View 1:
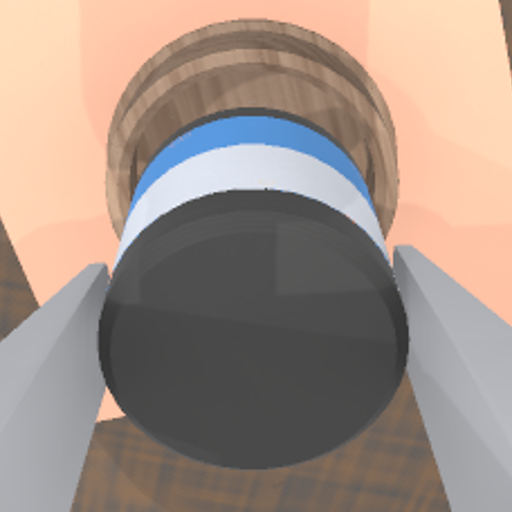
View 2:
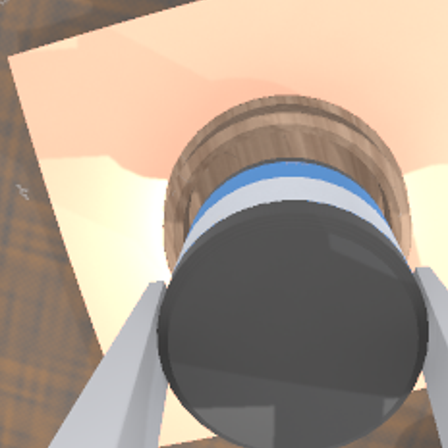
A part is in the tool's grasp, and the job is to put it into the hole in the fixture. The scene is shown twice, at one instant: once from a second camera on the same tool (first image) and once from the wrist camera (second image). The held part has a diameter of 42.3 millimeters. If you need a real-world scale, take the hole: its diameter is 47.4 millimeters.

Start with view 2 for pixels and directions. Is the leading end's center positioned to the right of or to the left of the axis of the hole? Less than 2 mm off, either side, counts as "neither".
neither
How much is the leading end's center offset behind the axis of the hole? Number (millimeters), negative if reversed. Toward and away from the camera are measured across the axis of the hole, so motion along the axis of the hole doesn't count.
0
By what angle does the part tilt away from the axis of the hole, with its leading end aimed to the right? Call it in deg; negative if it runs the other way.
0.2
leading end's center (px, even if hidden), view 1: [251, 216]
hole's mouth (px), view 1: [252, 193]
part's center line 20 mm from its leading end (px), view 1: [252, 269]
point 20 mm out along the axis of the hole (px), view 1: [252, 240]
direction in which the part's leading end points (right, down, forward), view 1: [-0.03, -0.50, 0.86]
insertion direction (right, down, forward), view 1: [-0.03, -0.51, 0.86]
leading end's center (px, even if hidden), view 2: [289, 253]
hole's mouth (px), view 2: [287, 237]
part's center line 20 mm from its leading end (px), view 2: [290, 288]
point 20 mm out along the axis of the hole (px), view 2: [289, 266]
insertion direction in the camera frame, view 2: [0.03, -0.16, 0.99]
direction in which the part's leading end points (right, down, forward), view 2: [0.03, -0.16, 0.99]
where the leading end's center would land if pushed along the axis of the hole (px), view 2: [288, 238]
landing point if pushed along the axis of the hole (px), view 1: [251, 191]
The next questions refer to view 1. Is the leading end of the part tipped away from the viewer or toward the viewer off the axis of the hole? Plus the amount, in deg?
0.2° away
